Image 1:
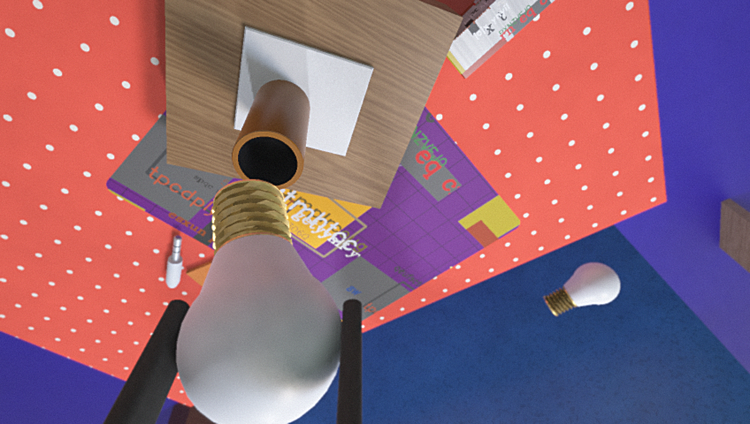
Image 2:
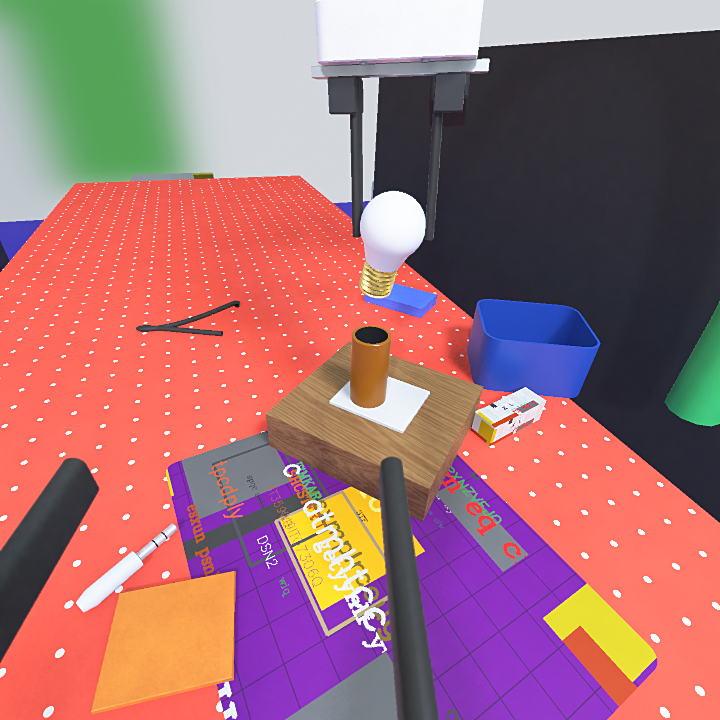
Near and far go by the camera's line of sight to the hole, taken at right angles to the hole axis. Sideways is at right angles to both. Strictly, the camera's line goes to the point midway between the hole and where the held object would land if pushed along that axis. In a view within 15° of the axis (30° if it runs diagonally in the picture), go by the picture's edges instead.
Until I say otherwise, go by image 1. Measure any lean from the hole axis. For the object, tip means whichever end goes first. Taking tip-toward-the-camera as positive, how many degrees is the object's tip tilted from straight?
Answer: 6 degrees

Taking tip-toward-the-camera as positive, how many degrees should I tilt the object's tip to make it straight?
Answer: -6 degrees

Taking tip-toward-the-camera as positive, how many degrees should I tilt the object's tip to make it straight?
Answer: -6 degrees

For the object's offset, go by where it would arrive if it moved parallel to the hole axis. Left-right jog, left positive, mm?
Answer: -3 mm

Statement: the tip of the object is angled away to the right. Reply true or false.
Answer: false

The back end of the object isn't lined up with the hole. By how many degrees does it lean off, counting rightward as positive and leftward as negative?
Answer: +16°

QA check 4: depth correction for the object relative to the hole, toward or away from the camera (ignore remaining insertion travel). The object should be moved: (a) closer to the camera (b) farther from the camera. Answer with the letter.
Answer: b

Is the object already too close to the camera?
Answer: Yes
